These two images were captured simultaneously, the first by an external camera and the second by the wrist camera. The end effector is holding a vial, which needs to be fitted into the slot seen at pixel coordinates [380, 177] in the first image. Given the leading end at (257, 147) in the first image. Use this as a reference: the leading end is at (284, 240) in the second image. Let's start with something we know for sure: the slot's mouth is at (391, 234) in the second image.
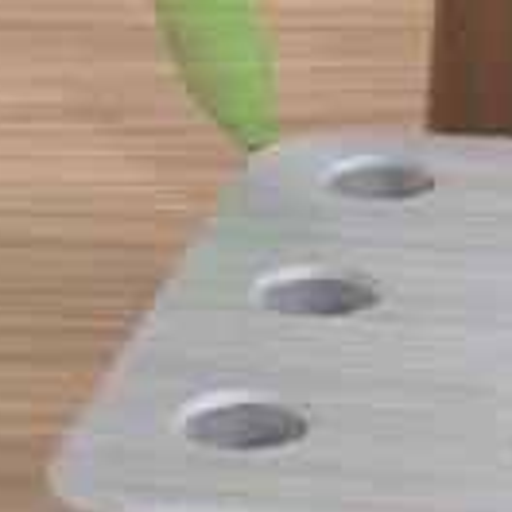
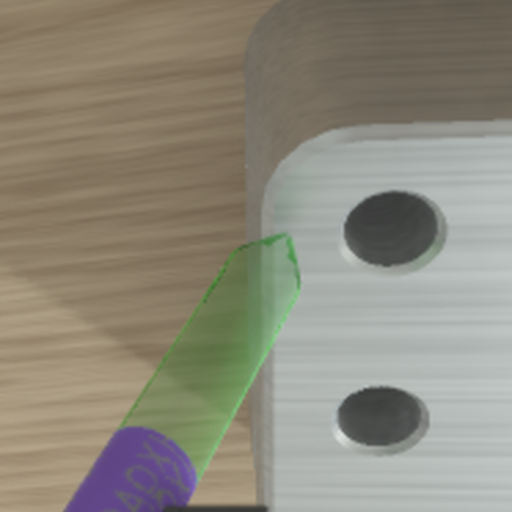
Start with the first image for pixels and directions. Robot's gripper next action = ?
Tilt the vial's tail end 21.4° to the right and 6.8° toward the viewer, pivoting on its leading end. Shift the vial 13 mm to the right and 3 mm toward the viewer. Then push it straight in.
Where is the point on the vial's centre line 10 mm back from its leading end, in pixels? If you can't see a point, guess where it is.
(222, 58)
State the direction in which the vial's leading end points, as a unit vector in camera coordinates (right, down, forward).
[0.41, 0.86, 0.32]
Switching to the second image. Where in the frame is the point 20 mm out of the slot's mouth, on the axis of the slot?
(423, 344)
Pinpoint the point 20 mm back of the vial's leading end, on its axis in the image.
(227, 337)
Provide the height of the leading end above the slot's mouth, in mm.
2
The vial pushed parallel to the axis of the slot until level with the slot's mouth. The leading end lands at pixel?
(283, 230)
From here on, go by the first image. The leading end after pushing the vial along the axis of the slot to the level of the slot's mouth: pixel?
(256, 166)
